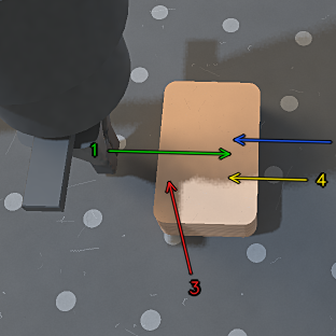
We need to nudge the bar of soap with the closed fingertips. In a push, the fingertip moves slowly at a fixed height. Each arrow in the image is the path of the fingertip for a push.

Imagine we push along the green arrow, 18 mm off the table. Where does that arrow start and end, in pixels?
From (108, 150) to (229, 153)

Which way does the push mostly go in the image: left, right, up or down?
right

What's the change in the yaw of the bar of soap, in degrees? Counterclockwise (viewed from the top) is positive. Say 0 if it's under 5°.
0
